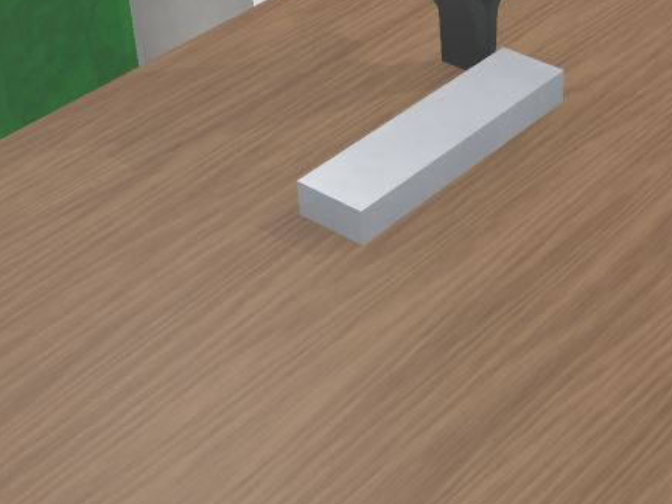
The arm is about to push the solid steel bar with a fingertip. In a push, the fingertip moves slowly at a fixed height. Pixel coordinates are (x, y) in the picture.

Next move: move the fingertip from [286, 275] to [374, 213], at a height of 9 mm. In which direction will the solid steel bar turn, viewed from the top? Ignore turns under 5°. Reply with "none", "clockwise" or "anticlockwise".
none
